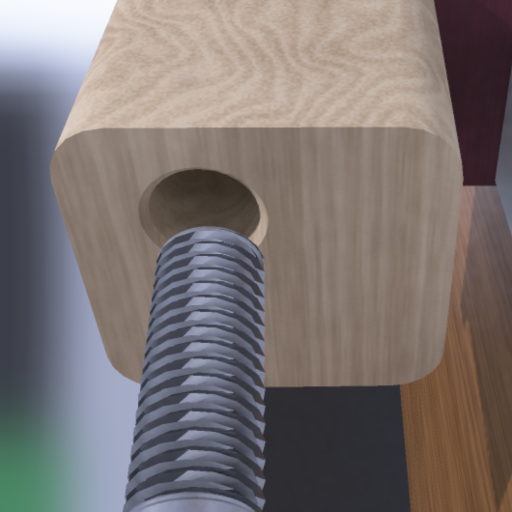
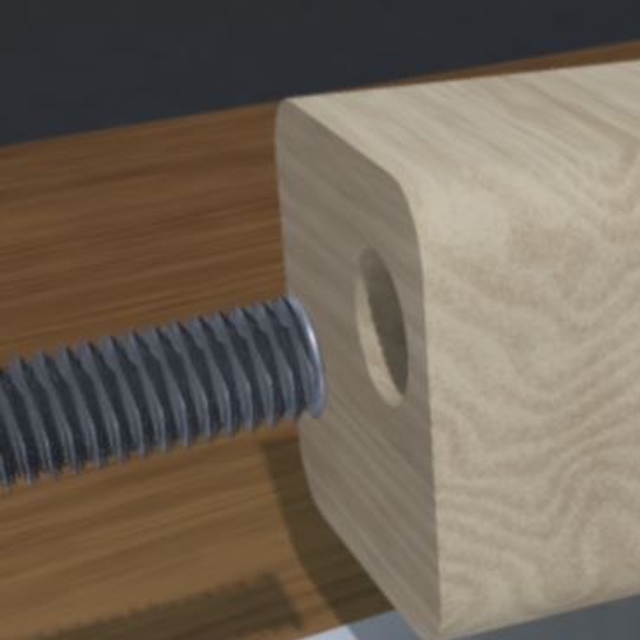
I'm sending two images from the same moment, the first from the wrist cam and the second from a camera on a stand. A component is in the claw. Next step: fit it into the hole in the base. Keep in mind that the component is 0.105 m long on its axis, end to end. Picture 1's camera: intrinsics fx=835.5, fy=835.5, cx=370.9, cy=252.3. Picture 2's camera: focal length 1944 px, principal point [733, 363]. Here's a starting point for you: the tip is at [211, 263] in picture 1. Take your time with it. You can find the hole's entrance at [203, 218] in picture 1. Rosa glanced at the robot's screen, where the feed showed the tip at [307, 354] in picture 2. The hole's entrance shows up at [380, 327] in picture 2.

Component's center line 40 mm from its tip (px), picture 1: [198, 449]
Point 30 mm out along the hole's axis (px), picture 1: [182, 336]
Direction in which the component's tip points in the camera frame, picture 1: [-0.09, -0.69, 0.72]
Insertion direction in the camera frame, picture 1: [-0.03, -0.69, 0.73]
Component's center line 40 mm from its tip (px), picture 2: [36, 416]
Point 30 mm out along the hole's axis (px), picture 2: [184, 360]
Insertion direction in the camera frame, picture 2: [0.88, -0.17, 0.44]
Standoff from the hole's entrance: 12 mm
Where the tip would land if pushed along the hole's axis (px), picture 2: [379, 341]
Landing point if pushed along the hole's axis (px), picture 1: [218, 222]
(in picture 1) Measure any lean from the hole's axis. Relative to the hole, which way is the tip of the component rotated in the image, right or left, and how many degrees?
Left, 4 degrees
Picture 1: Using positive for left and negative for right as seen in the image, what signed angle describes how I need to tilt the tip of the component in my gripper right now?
-4°
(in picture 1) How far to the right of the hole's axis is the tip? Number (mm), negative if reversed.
3
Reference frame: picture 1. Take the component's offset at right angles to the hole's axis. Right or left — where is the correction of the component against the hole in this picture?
Left
